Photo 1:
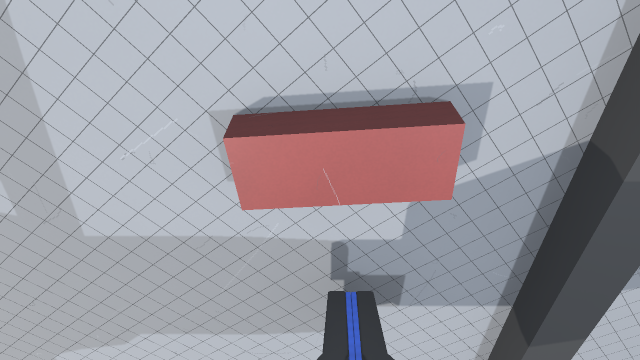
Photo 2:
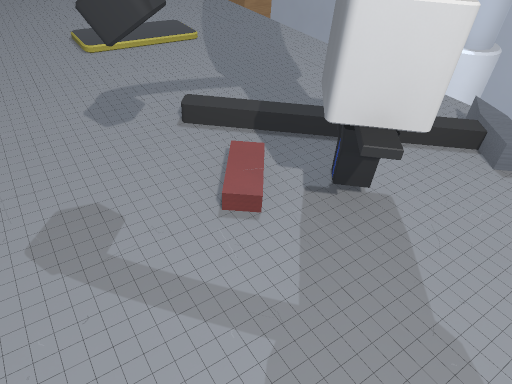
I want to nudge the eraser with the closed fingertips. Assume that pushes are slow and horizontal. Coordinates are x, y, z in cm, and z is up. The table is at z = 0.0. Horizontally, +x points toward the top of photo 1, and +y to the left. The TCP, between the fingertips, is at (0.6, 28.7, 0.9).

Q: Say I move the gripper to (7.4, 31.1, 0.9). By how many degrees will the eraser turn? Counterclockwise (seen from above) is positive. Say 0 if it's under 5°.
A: -40

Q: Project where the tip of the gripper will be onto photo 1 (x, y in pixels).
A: (273, 160)

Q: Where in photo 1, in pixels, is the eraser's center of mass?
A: (342, 157)

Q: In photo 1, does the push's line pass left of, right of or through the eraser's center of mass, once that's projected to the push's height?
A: Left of it
